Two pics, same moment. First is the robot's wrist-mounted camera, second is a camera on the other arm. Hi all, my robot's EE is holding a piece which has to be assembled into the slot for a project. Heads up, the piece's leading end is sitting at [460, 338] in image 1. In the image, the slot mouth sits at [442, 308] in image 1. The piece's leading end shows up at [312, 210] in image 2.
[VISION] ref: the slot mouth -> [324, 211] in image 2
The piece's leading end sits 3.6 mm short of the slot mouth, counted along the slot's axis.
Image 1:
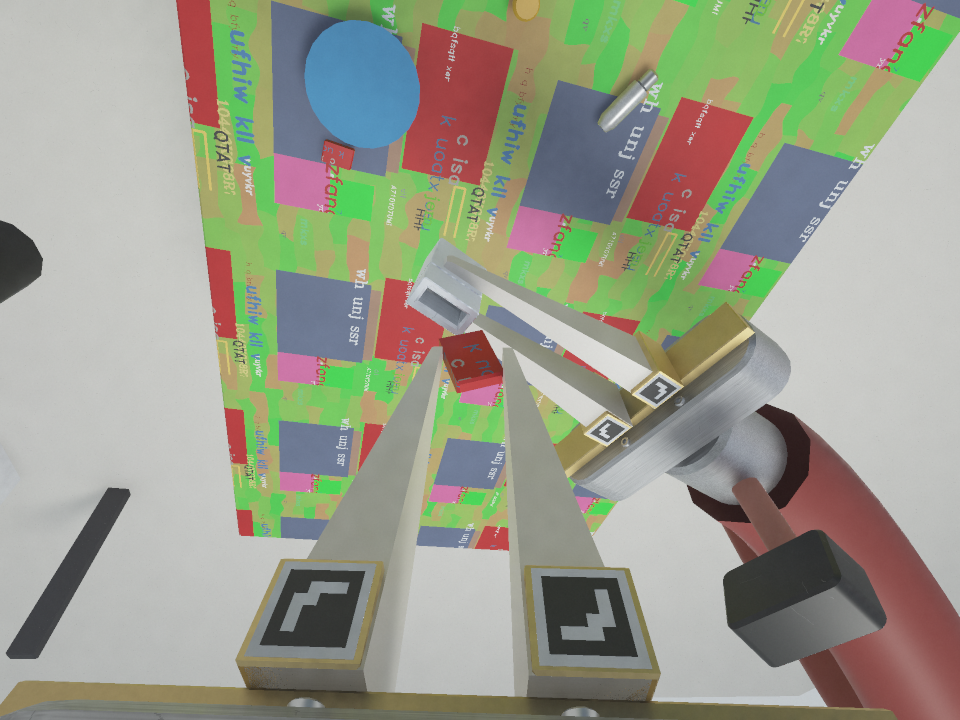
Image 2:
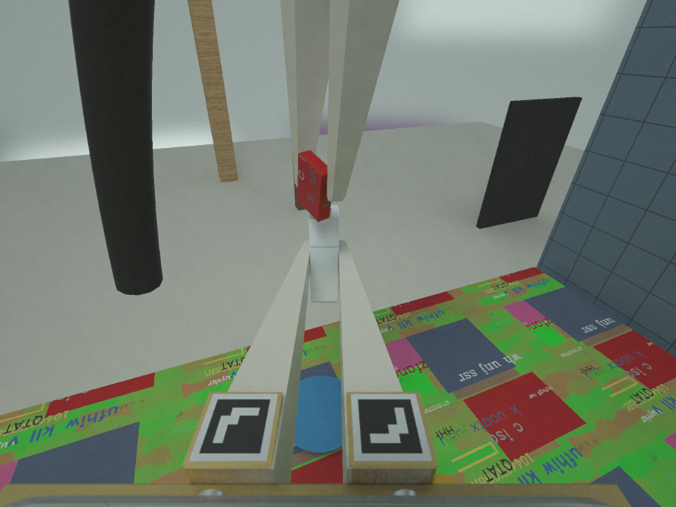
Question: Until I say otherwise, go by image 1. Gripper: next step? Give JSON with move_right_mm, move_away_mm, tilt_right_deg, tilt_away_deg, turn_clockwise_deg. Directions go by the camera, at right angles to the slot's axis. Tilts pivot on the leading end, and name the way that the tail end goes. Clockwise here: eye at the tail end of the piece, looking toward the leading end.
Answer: {"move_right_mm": -9.5, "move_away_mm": -8.8, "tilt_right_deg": -25, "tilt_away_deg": -4, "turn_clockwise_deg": 35}
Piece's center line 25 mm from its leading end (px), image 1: [481, 383]
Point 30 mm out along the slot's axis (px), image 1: [429, 350]
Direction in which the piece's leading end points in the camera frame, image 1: [-0.32, -0.66, 0.69]
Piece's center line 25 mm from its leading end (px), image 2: [315, 160]
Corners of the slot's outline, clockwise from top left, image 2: [318, 206], [331, 206], [331, 216], [316, 216]
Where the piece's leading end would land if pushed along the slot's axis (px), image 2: [313, 217]
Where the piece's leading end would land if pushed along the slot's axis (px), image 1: [461, 333]
